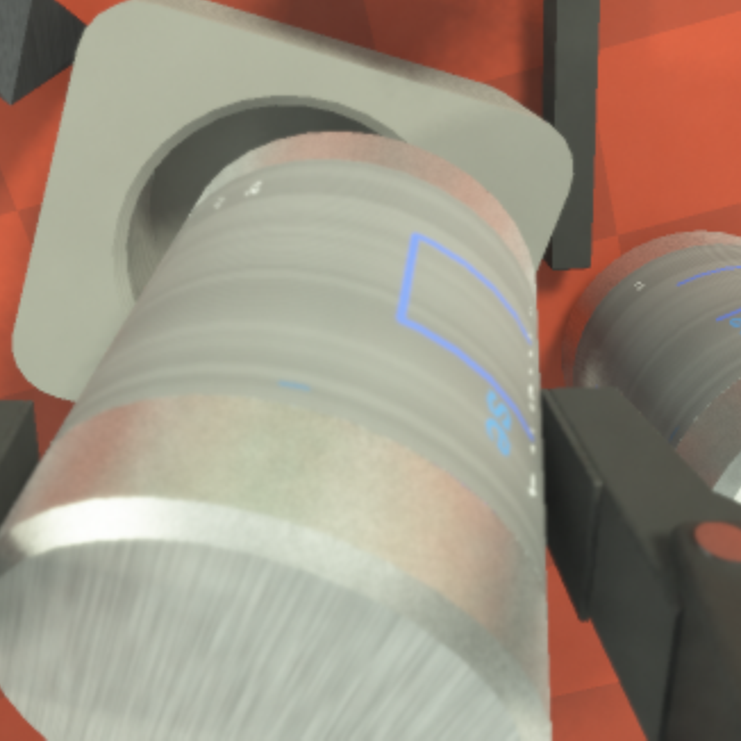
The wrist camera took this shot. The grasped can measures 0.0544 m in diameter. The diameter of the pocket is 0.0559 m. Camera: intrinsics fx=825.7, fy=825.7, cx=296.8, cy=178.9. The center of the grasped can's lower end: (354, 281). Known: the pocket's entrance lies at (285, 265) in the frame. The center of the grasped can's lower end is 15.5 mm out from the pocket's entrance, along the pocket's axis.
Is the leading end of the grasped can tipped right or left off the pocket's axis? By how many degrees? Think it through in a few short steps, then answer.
Leading end at (354, 281)
50 mm back along its center line: (276, 572)
If it were straight, that would be at (398, 486)
The difference has a component of 131.4 px left
At about 9.9 px/mm, that's 131.4 / 9.9 = 13.3 mm
Its rear end leans asin(13.3 / 50) = 15° that way, so its leading end points right
So: Right, 15 degrees
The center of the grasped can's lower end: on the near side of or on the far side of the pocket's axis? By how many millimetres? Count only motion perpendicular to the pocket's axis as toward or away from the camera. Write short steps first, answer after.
Leading end at (354, 281), pocket at (285, 265)
Gap along the axis ≈ 15.5 mm
Pushed straight in, it lands at (346, 245)
Its miss has a component of 12.8 px to the near side
Scale that way ≈ 5.37 px/mm
Offset = 12.8 / 5.37 = 2.4 mm
So: Near side, 2.4 mm
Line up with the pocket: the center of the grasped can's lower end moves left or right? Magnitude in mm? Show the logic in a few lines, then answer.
Leading end at (354, 281), pocket at (285, 265)
Gap along the axis ≈ 15.5 mm
Pushed straight in, it lands at (346, 245)
Its miss has a component of 62.7 px right
Scale that way ≈ 5.76 px/mm
Offset = 62.7 / 5.76 = 10.9 mm
So: Left, 10.9 mm
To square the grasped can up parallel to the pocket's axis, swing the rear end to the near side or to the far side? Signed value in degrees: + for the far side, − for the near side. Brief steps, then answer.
Leading end at (354, 281)
50 mm back along its center line: (276, 572)
If it were straight, that would be at (398, 486)
The difference has a component of 94.3 px to the far side
At about 8.3 px/mm, that's 94.3 / 8.3 = 11.4 mm
Its rear end leans asin(11.4 / 50) = 13° that way, so its leading end points to the near side
So: -13
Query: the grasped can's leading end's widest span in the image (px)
327 px
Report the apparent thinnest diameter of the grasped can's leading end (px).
254 px
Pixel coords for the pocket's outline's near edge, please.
(266, 108)
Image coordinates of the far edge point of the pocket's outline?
(303, 405)
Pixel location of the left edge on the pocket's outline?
(126, 282)
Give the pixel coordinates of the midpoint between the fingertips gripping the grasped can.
(288, 456)
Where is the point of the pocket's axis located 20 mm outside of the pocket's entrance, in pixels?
(286, 315)
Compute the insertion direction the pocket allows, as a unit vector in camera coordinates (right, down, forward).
[-0.02, -0.28, 0.96]
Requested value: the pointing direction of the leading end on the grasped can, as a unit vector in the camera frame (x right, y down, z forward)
[0.22, -0.51, 0.83]
